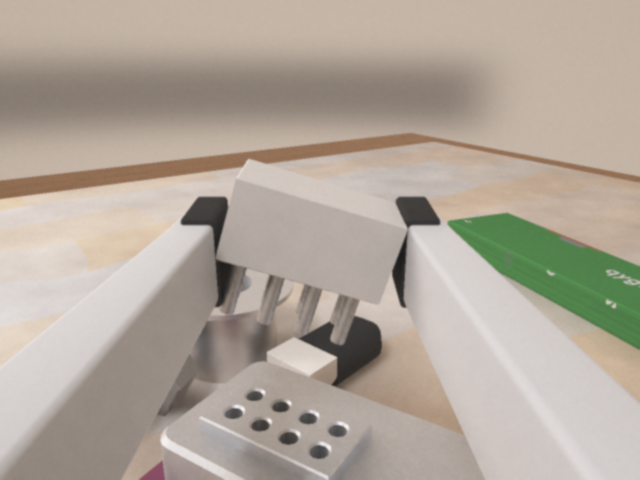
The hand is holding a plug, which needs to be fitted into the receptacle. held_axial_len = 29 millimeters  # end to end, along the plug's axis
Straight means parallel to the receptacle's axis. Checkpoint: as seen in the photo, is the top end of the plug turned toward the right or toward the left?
right
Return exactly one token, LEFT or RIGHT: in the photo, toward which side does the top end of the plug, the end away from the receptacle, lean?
RIGHT
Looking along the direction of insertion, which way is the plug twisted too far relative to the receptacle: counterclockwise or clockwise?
counterclockwise
